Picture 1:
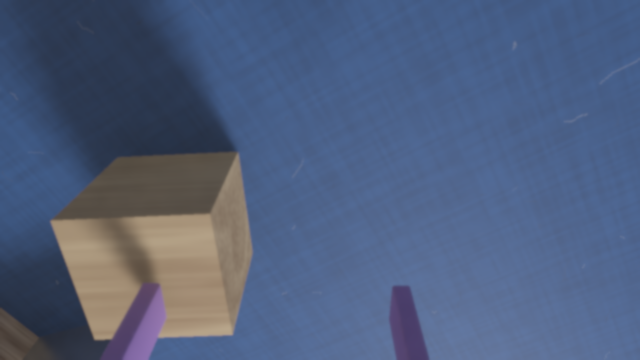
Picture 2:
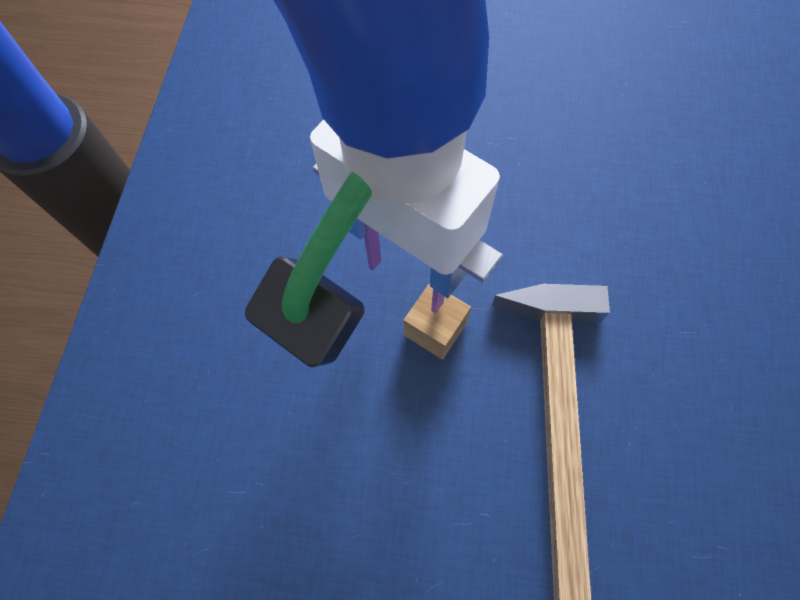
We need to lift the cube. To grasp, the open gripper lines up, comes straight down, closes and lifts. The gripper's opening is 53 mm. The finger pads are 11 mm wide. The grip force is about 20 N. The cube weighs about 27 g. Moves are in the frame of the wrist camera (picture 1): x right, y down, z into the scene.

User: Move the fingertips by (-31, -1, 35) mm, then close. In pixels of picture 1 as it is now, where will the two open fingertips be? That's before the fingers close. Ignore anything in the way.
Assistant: (107, 266) and (275, 268)

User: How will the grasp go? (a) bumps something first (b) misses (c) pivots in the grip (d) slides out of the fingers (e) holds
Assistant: e

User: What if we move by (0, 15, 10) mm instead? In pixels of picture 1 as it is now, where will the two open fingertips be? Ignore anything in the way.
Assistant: (177, 346) and (382, 349)
